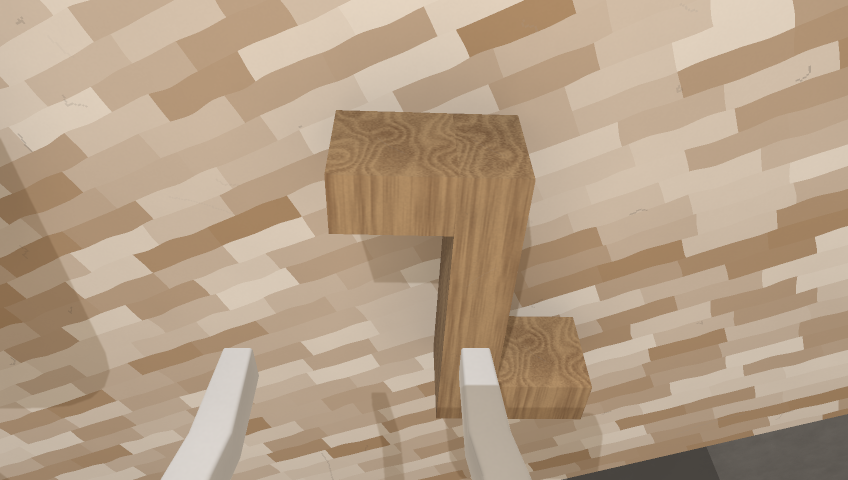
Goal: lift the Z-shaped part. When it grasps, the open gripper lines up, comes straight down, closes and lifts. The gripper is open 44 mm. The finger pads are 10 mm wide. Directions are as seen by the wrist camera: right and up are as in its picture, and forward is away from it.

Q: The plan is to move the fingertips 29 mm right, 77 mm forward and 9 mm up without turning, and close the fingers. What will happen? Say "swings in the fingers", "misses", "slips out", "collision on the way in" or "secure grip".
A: secure grip

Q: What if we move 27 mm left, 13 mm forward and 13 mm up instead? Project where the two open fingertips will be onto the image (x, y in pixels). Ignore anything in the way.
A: [156, 299] and [343, 299]

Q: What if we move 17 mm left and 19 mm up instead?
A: [176, 275] and [381, 275]
